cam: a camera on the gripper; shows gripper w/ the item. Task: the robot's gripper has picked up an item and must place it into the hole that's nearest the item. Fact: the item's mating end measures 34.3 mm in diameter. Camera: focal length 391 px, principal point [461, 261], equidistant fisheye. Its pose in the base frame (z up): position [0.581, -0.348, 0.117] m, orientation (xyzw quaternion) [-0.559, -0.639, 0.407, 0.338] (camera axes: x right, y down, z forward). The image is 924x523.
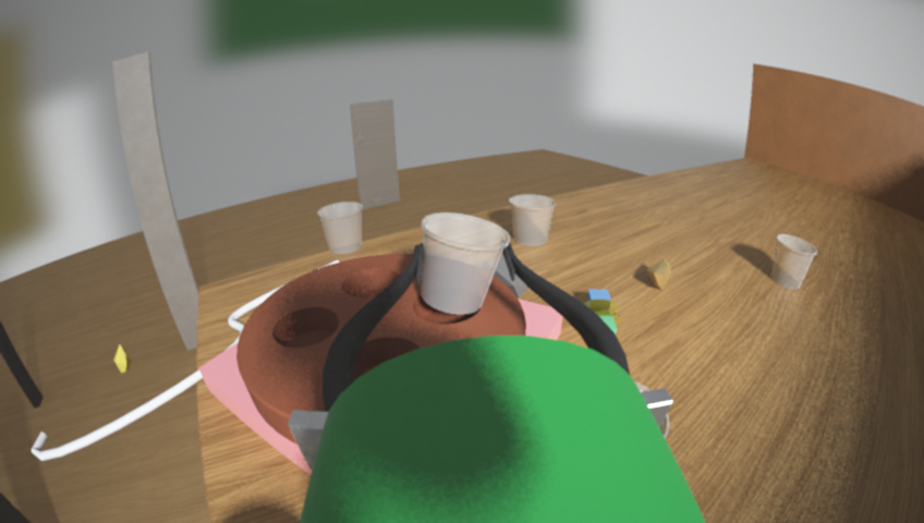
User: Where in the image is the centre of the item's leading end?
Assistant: [451, 296]

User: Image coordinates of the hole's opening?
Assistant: [447, 304]

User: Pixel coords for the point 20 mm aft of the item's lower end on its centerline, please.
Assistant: [458, 264]

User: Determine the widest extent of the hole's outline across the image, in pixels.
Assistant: 68

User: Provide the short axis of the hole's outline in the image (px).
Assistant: 37

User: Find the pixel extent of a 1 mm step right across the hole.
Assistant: 1.8

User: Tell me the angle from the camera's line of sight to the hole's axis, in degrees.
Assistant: 58

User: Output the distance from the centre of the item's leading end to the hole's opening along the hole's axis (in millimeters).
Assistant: 3.8

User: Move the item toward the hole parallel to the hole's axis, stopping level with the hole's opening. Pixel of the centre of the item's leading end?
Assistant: [452, 302]

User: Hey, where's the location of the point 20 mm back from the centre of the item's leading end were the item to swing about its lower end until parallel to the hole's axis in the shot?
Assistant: [450, 264]

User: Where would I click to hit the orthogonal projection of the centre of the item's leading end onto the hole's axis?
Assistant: [446, 298]

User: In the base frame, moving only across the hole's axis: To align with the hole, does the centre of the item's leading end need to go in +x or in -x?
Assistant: +x

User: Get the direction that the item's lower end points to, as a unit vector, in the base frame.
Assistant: [0.06, -0.21, -0.98]

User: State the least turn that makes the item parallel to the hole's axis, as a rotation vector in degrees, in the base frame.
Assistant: [12, 3, 0]

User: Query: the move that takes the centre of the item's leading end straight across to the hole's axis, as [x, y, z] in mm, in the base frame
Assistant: [2.0, -2.4, 0.0]

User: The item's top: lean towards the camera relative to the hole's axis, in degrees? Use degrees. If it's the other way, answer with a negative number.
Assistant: -1

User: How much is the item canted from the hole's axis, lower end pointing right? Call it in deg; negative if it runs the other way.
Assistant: -12
